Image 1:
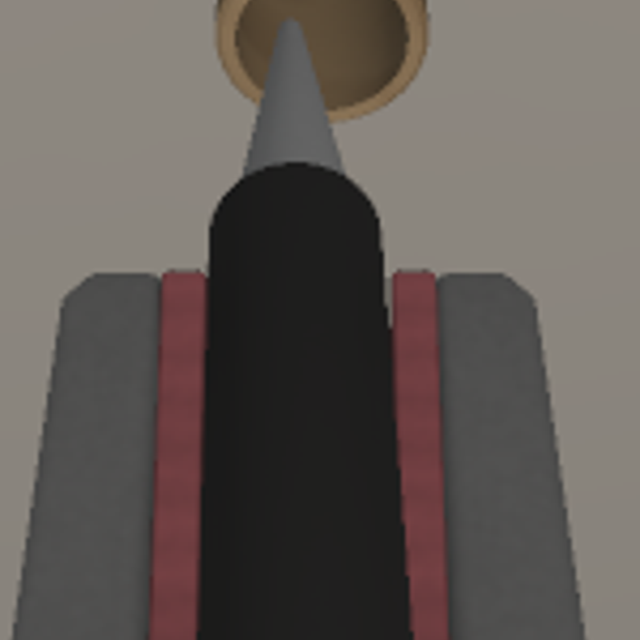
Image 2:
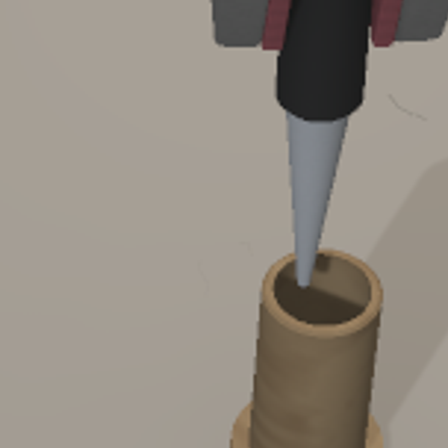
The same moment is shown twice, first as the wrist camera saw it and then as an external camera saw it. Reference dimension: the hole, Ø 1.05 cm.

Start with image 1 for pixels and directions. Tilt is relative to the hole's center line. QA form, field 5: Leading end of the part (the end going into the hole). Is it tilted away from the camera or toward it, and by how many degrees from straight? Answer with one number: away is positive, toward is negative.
8°

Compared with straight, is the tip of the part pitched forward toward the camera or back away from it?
The tip is pitched back away from the camera.

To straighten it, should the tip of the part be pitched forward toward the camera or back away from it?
The tip should be pitched forward toward the camera.

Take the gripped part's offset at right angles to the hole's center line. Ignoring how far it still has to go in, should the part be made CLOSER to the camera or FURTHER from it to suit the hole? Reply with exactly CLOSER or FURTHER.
FURTHER

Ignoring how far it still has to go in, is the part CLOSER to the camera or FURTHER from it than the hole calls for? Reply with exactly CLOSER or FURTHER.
CLOSER

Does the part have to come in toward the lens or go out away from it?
out

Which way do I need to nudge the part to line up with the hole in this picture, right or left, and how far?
Right, 1.9 mm
